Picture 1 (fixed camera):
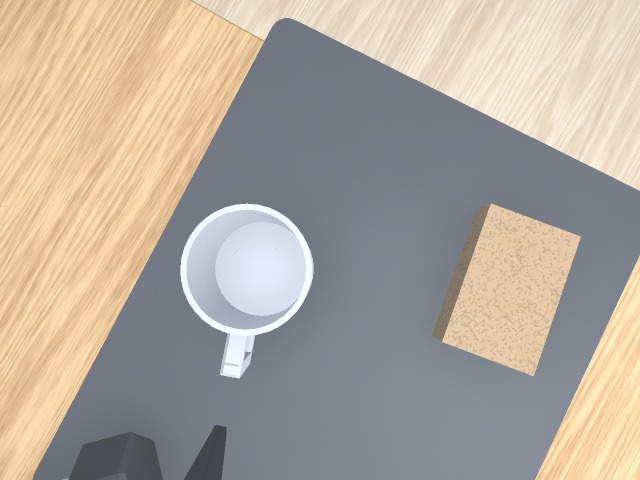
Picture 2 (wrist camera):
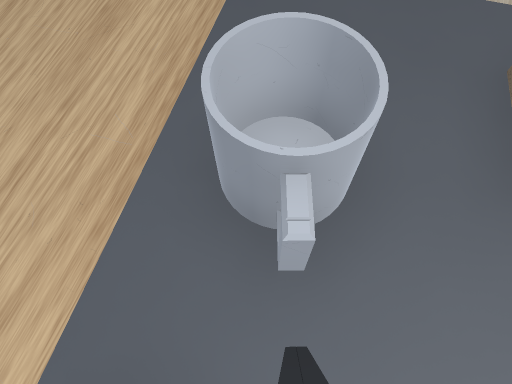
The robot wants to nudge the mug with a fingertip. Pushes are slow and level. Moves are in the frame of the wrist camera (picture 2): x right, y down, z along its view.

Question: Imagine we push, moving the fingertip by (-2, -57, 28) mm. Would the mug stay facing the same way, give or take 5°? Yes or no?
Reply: Yes
